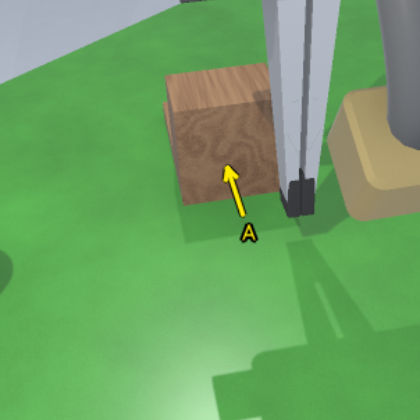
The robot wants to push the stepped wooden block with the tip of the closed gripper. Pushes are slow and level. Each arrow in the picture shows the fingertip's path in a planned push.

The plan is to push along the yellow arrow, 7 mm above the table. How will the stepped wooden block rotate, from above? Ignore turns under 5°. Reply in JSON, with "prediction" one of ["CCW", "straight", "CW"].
{"prediction": "straight"}
